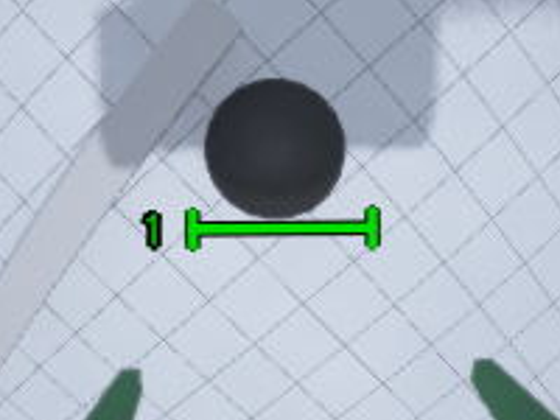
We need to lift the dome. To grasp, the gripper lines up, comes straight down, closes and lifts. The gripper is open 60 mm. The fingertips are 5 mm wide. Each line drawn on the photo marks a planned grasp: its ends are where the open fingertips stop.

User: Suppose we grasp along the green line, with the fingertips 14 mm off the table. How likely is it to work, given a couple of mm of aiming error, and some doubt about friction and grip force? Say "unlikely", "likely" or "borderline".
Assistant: unlikely
